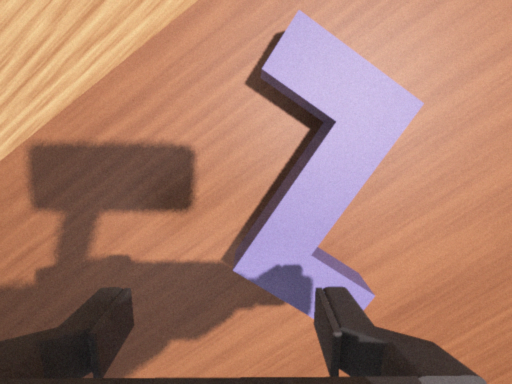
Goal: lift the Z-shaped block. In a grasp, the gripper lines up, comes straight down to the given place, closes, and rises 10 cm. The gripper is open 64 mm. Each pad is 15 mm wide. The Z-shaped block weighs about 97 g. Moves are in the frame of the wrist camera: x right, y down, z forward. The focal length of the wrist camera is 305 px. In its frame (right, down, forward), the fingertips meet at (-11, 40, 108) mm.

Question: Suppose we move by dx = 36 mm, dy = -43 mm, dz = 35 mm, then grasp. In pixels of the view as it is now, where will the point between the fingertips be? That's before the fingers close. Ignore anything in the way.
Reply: (308, 187)

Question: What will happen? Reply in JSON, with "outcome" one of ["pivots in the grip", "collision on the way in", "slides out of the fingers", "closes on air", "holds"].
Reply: {"outcome": "holds"}
